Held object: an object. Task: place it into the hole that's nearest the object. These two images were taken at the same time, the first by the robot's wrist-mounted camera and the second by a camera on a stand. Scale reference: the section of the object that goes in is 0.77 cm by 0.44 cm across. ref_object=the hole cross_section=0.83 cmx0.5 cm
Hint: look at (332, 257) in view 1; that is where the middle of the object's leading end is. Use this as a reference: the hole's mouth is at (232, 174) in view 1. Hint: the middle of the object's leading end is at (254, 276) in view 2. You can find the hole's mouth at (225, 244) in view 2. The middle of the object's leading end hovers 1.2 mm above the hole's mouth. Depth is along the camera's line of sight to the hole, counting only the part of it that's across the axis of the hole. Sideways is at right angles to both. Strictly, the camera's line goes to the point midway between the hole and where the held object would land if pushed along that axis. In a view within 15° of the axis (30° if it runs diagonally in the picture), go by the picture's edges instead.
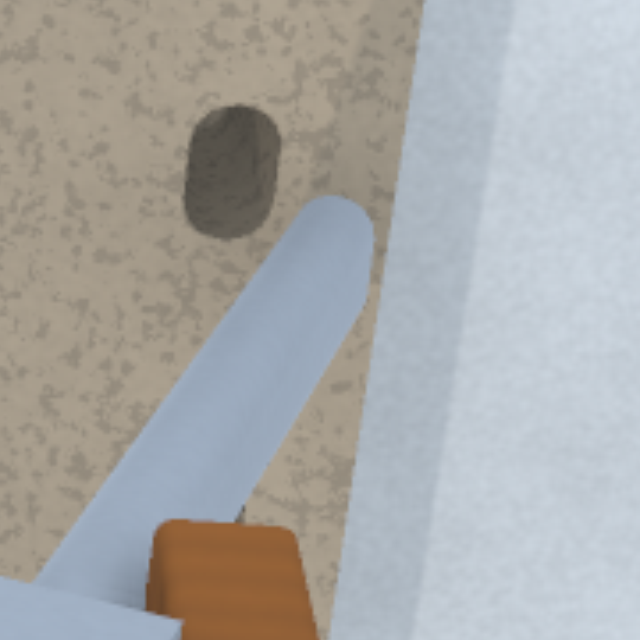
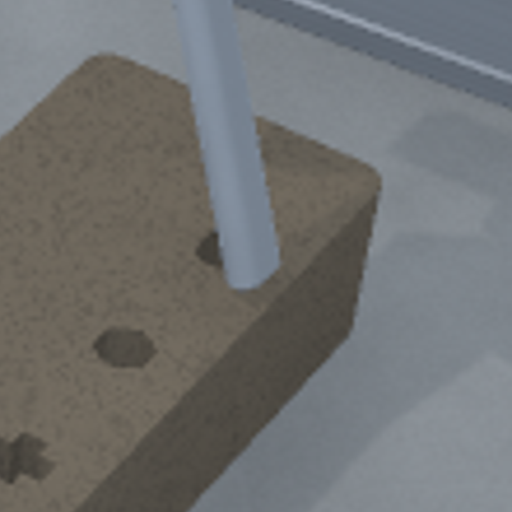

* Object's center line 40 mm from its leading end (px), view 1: (157, 523)
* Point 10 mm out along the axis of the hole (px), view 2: (237, 177)
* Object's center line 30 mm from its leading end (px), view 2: (209, 36)
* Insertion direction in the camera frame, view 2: [0.00, 0.72, 0.69]
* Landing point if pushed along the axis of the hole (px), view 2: (253, 284)
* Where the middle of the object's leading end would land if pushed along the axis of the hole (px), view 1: (328, 248)
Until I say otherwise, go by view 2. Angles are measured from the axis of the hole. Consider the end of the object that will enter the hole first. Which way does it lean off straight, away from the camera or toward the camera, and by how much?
Toward the camera, 11°
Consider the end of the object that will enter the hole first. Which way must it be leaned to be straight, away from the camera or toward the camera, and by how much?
Away from the camera, 11°
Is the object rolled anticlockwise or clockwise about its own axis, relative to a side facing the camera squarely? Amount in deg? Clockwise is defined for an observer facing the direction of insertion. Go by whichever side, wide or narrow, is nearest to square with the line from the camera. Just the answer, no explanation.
Clockwise, 34 degrees
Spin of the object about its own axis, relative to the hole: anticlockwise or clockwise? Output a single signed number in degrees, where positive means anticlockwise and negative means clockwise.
+1
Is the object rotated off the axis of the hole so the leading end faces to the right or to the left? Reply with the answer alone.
Right
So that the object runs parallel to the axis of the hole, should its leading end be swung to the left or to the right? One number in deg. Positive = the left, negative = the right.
+18
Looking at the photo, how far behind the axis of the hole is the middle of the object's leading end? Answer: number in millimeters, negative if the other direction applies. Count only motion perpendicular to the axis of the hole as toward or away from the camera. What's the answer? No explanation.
-6.1
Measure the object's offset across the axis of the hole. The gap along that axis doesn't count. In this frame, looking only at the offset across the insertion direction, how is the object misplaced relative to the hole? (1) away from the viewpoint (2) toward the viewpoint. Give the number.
2
